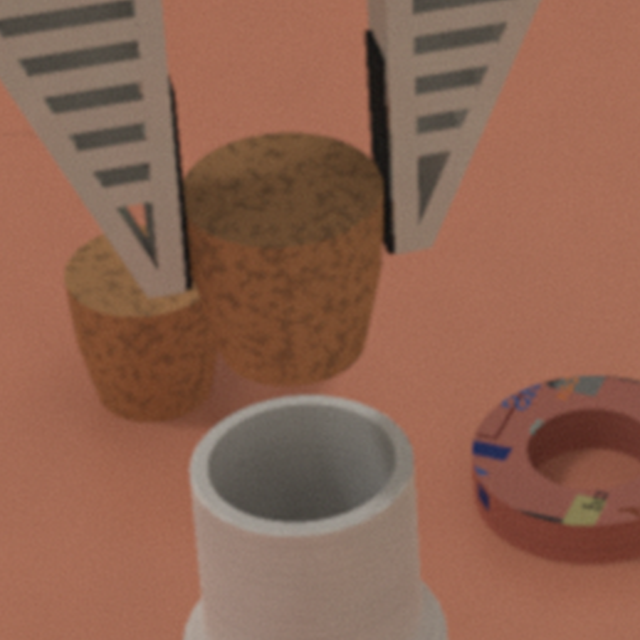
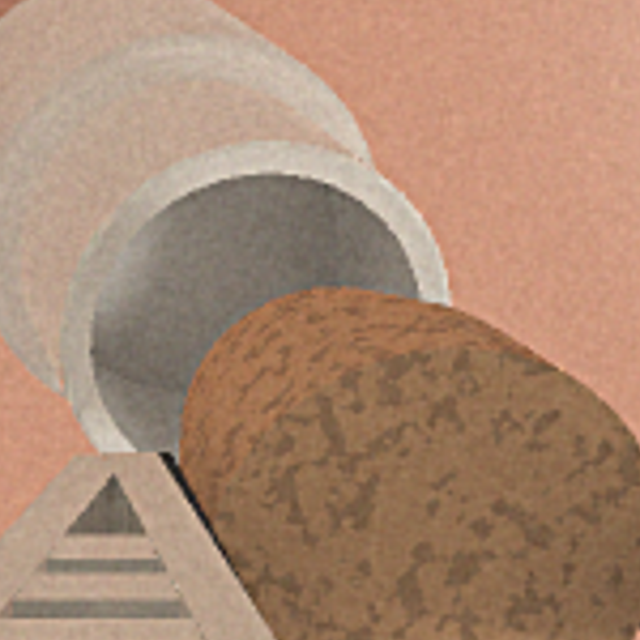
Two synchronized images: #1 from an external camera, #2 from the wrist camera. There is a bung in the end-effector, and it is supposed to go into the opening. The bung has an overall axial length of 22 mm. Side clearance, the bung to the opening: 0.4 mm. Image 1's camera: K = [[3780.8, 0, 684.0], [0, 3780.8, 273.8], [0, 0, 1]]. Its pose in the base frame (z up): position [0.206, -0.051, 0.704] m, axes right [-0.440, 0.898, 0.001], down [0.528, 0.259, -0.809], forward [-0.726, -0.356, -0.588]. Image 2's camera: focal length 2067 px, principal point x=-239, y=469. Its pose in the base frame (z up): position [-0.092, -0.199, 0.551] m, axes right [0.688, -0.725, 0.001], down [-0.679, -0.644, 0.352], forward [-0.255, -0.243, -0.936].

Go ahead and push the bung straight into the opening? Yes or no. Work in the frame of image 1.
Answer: Yes. It's lined up and straight, so guide it straight in.

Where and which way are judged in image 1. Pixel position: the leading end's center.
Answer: x=292, y=342

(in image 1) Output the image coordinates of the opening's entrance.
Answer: x=301, y=462

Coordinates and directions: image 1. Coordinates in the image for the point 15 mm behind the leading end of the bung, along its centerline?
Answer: x=285, y=240

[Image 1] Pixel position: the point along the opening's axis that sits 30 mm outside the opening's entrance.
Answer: x=286, y=264

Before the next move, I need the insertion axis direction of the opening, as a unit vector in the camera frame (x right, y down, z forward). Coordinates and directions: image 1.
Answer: [0.00, 0.81, 0.59]

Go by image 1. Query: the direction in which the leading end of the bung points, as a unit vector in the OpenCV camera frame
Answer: [0.00, 0.81, 0.59]

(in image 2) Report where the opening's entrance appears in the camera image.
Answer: x=255, y=335

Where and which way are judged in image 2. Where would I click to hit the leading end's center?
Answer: x=322, y=422

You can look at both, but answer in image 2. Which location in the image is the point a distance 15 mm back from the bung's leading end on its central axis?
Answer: x=391, y=512

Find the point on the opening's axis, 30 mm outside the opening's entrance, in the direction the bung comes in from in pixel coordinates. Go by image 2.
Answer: x=374, y=490

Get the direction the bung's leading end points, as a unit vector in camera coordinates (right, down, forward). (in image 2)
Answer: [0.00, -0.35, 0.94]

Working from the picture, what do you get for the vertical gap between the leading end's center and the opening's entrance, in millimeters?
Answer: 18.4

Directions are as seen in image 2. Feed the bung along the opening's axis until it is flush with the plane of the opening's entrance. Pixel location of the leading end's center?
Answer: x=255, y=335

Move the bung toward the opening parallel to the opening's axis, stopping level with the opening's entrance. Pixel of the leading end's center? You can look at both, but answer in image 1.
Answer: x=301, y=462
